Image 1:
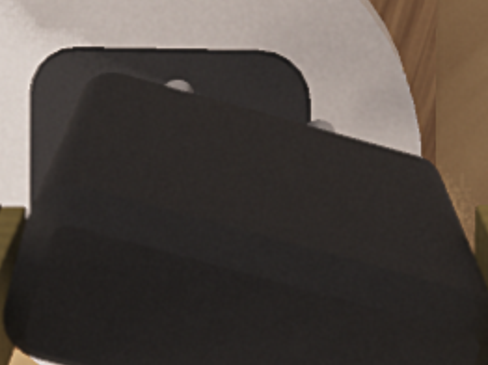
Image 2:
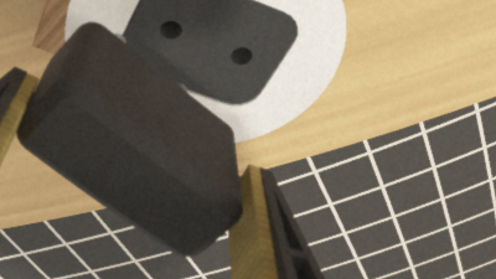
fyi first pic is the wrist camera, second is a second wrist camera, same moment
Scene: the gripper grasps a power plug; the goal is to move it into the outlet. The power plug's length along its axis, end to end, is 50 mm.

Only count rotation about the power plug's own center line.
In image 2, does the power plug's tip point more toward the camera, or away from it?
Away
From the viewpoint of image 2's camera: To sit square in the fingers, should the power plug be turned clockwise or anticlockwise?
Anticlockwise
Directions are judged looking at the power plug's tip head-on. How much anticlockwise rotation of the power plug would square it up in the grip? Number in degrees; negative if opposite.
-17
